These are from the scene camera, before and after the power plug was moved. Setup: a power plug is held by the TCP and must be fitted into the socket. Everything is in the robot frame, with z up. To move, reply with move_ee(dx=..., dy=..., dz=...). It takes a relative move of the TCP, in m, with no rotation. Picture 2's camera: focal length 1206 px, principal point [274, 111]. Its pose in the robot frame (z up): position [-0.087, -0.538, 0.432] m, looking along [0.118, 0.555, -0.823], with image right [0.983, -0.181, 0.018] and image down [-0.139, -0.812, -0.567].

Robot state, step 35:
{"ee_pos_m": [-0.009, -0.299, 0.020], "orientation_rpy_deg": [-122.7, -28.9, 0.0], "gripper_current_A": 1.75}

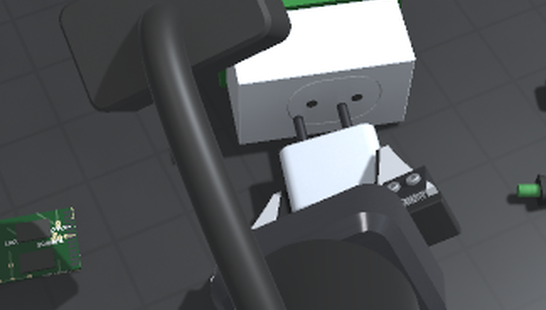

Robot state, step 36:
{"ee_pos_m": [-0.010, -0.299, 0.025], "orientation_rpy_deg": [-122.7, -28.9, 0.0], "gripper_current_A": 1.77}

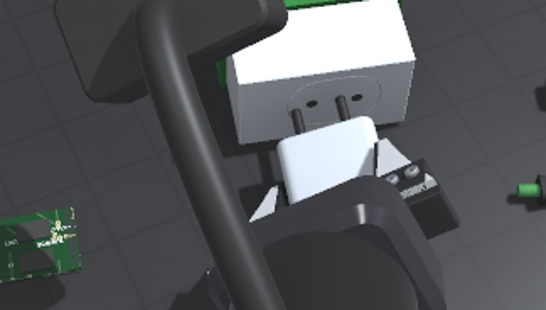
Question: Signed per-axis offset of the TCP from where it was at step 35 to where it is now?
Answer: [-0.001, 0.000, 0.005]
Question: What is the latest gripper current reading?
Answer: 1.77 A
